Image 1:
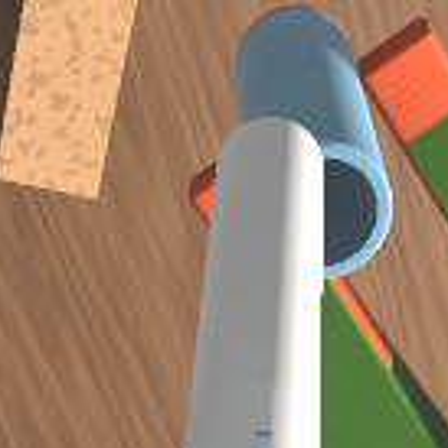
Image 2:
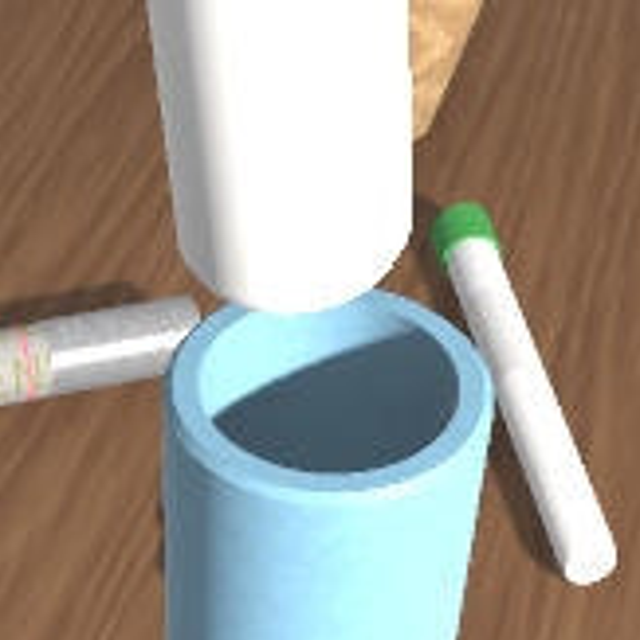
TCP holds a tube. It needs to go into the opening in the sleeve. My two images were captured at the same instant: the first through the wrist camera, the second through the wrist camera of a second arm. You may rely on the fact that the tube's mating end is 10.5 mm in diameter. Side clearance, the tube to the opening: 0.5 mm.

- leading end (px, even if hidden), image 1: (269, 164)
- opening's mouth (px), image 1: (321, 213)
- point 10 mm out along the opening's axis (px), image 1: (329, 253)
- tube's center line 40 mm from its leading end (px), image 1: (256, 378)
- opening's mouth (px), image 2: (328, 383)
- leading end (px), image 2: (294, 243)
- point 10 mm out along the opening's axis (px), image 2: (343, 183)
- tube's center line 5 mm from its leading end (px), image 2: (288, 147)
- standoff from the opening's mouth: 1.3 mm
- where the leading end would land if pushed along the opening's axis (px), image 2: (293, 268)
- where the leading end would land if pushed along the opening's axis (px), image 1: (269, 159)
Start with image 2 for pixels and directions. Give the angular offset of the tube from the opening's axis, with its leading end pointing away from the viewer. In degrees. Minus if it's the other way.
+1.6
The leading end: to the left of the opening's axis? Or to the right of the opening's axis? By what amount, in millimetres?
left, 1.9 mm
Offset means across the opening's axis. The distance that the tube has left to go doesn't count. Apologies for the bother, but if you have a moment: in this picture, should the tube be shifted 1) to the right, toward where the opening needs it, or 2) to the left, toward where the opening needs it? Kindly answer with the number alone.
1
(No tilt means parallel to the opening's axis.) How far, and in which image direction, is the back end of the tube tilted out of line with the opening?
5.9° to the left
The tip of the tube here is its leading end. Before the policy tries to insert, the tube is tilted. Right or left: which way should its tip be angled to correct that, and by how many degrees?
Left, 5.9 degrees
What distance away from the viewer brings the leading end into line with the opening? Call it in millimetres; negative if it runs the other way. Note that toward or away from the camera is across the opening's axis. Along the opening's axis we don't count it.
-7.7
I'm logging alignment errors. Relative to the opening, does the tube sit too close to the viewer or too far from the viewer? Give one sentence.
It sits too far from the viewer.
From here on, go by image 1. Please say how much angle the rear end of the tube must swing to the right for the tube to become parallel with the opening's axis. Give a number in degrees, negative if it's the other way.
+5.1
